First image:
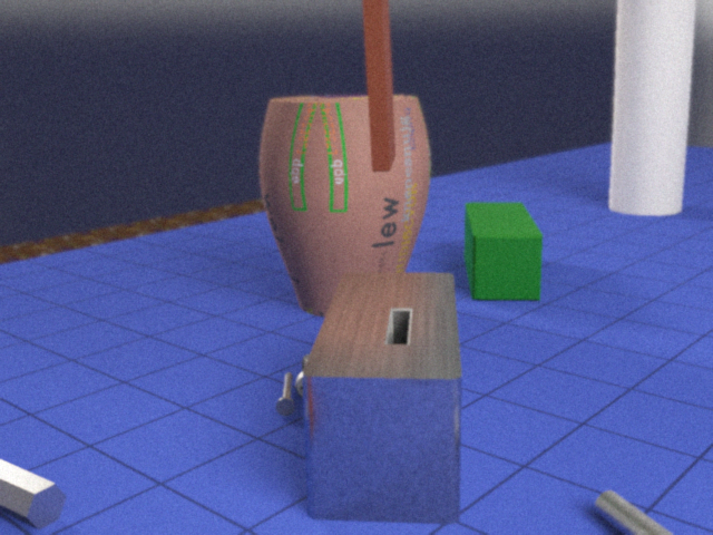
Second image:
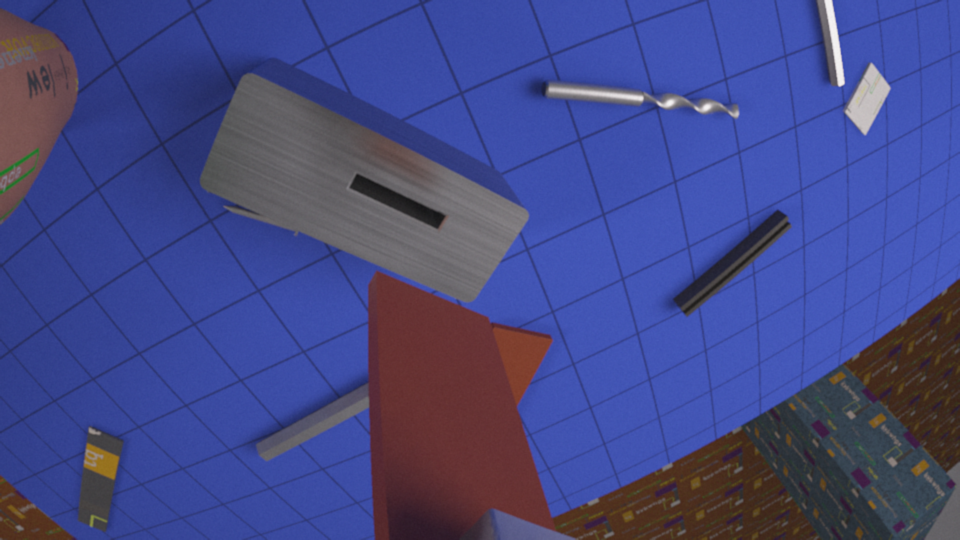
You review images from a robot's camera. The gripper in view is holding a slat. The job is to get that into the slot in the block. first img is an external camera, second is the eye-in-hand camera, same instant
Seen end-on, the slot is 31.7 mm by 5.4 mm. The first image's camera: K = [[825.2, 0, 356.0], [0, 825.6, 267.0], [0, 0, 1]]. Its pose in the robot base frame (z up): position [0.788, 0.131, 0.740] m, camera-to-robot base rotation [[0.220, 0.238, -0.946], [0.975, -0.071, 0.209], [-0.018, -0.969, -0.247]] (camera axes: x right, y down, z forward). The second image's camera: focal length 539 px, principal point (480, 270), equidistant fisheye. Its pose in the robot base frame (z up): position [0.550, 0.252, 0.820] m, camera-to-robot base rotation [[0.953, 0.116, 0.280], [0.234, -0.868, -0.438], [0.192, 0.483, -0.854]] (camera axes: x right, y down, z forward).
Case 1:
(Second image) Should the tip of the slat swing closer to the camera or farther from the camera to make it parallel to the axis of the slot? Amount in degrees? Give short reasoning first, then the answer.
Tip at (430, 301)
50 mm back along its center line: (460, 468)
If it were straight, that would be at (466, 461)
The difference has a component of 6.5 px farther from the camera
At about 3.73 px/mm, that's 6.5 / 3.73 = 1.7 mm
Its back end leans asin(1.7 / 50) = 2° that way, so its tip points closer to the camera
Answer: Farther, 2 deg
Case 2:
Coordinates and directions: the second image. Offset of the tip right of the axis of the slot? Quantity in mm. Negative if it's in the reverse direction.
+3.6
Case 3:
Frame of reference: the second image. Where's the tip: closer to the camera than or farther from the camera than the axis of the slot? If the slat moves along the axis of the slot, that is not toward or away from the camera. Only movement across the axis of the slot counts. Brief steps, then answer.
The second image: tip at (430, 301), slot at (398, 202)
The first image: tip at (384, 163), slot at (399, 325)
Let g be the gap along the axis, d the offset away from the second image's camera, and s the offset to the right in the second image
s ≈ 3.6 mm
In the second image it looks 24.3 mm out along the axis: 0.38 g + 0.93 d - 0.03 s = 24.3
In the first image it looks 42.8 mm out along the axis: 0.95 g - 0.18 d - 0.26 s = 42.8
Solving: g = 47.3 mm, d = 6.9 mm
Answer: Farther
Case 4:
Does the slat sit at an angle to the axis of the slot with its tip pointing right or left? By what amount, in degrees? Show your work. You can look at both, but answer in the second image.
Tip at (430, 301)
50 mm back along its center line: (460, 468)
If it were straight, that would be at (466, 461)
The difference has a component of 7.4 px left
At about 5.99 px/mm, that's 7.4 / 5.99 = 1.2 mm
Its back end leans asin(1.2 / 50) = 1° that way, so its tip points right
Answer: Right, 1 deg
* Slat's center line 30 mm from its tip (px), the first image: (378, 47)
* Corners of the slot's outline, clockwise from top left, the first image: (392, 308), (410, 308), (407, 343), (387, 343)
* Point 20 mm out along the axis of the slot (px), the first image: (399, 257)
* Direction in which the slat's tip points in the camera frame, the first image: [0.06, 0.97, 0.24]
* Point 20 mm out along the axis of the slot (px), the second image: (402, 229)
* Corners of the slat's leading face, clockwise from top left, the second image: (376, 269), (488, 316), (479, 329), (367, 284)
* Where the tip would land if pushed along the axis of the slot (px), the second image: (413, 221)
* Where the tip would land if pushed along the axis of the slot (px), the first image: (386, 333)
